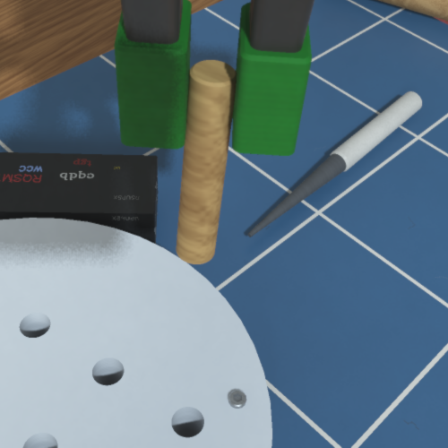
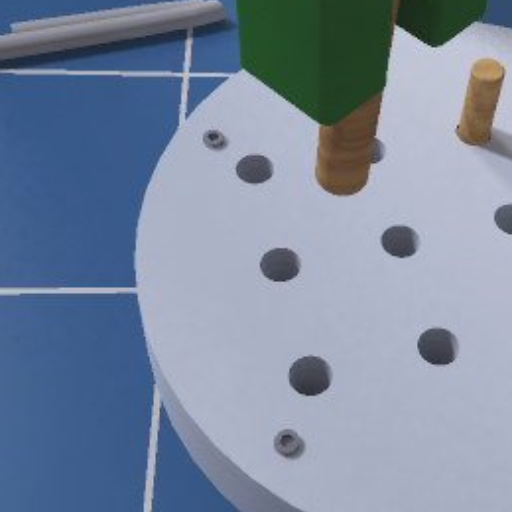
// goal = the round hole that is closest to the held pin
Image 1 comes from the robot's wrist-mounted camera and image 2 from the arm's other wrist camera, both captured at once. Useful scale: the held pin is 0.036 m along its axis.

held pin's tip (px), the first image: (195, 251)
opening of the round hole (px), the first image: (187, 421)
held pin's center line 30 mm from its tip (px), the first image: (210, 106)
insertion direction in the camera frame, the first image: [-0.08, 0.69, 0.72]
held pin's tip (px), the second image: (341, 175)
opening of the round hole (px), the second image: (310, 375)
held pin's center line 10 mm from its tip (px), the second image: (348, 127)
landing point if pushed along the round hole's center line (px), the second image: (323, 385)
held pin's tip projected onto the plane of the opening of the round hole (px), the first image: (187, 410)
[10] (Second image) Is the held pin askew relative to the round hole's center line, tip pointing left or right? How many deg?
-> left, 2°
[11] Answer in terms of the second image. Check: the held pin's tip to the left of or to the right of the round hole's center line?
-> right
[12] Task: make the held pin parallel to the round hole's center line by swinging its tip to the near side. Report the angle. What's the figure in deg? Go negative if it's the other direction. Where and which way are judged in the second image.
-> 4
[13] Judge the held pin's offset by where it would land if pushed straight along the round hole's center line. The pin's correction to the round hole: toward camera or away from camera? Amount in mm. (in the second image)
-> Away from camera, 2 mm.
